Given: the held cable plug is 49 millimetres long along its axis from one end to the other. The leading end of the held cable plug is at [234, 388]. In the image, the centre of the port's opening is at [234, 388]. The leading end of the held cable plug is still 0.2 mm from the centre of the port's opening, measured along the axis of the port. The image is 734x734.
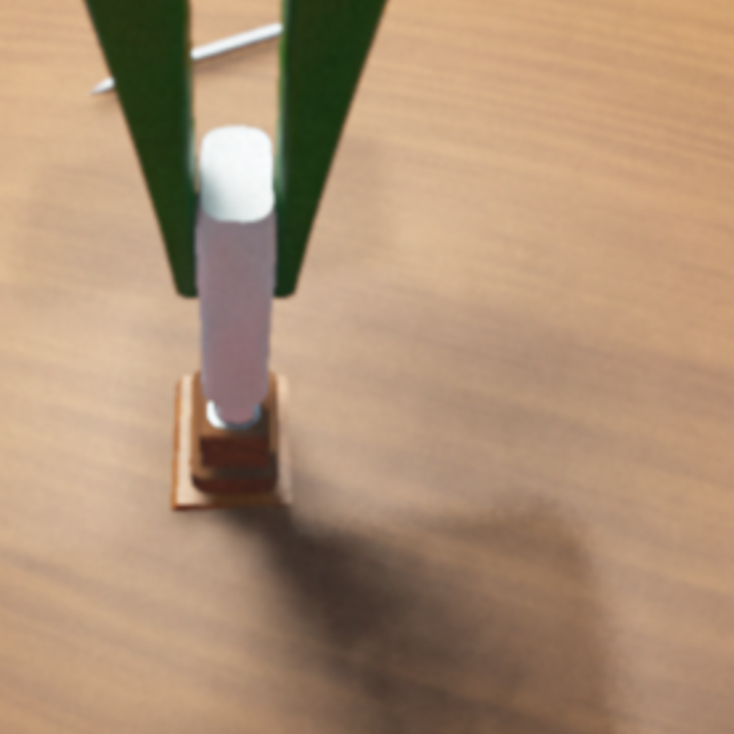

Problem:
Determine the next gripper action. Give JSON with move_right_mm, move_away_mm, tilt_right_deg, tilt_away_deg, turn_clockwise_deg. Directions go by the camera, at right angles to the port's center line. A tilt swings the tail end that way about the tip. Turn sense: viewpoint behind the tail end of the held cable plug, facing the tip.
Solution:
{"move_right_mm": -0.1, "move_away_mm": 0.1, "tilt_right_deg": 0, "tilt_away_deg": 0, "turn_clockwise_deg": 0}
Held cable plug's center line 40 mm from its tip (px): [236, 221]
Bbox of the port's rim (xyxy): [212, 353, 256, 425]
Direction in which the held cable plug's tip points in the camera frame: [0.00, 0.55, 0.84]
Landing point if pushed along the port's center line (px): [234, 389]
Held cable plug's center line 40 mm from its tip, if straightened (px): [234, 220]
